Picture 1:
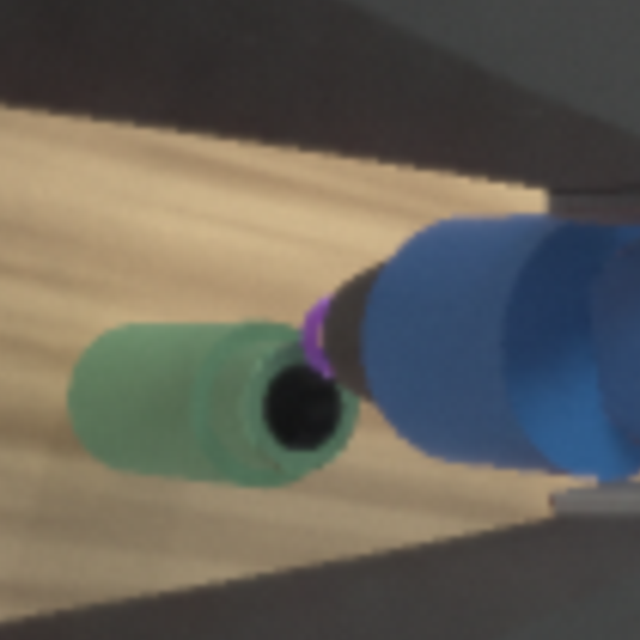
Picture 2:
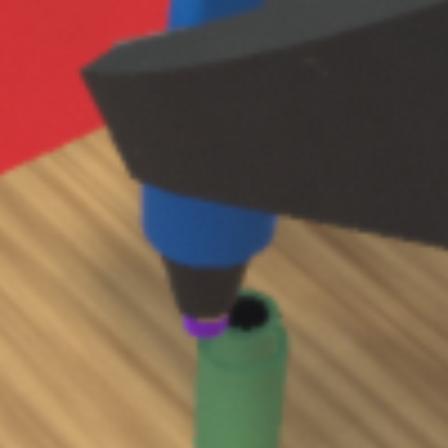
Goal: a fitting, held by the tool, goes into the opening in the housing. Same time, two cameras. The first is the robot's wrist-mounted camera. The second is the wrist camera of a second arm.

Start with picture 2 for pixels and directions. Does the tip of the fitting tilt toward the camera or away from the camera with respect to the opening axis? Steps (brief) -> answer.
If it were straight, the fitting would be seen about 44° from end-on
It's seen about 45° from end-on
Its back end leans 45 - 44 = 1° away from the camera, so its tip points toward the camera
Answer: Toward

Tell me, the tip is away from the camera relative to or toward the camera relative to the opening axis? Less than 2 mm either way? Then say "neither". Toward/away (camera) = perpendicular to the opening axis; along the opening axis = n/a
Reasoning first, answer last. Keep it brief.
Picture 2: tip at x=205, y=323, opening at x=245, y=312
Picture 1: tip at x=335, y=335, opening at x=303, y=407
Let g be the gap along the axis, d the offset away from picture 2's camera, and s the offset to the right in picture 2
s ≈ -7.1 mm
In picture 2 it looks -2.4 mm out along the axis: 0.7 g + 0.72 d + 0.01 s = -2.4
In picture 1 it looks -7.4 mm across the axis (down is positive): 0.74 d + 0.67 s = -7.4
Solving: g = 0.3 mm, d = -3.6 mm
Answer: Toward
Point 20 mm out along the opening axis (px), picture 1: x=408, y=413
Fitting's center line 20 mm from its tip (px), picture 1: x=445, y=339
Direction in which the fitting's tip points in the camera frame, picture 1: [-0.64, -0.02, 0.77]
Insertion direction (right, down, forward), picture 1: [-0.62, 0.00, 0.78]
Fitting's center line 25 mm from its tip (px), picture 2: x=209, y=216
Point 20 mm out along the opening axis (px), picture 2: x=251, y=231
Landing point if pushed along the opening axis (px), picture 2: x=205, y=324
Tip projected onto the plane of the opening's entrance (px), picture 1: x=333, y=335

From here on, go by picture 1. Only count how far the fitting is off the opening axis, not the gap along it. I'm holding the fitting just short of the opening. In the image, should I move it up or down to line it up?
down

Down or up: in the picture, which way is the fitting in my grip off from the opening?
up
